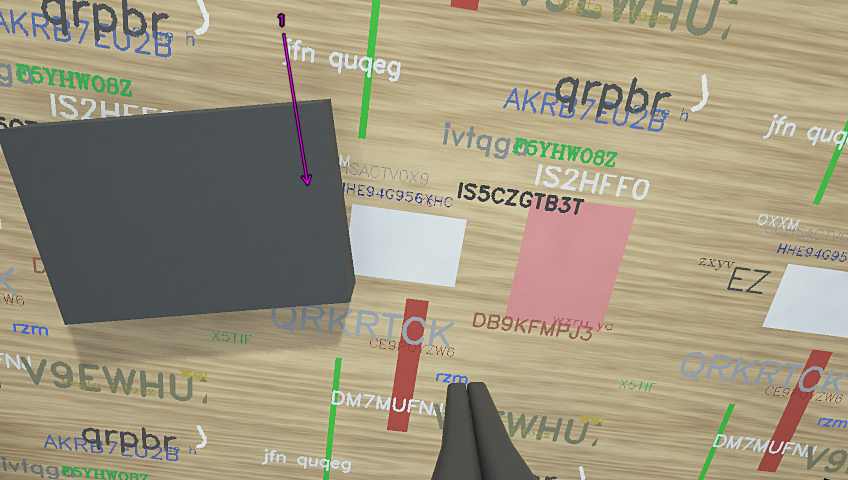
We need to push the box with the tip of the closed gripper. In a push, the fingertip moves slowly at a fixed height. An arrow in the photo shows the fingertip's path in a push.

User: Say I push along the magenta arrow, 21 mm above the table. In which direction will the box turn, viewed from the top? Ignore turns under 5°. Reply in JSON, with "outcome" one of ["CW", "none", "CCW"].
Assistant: {"outcome": "CW"}
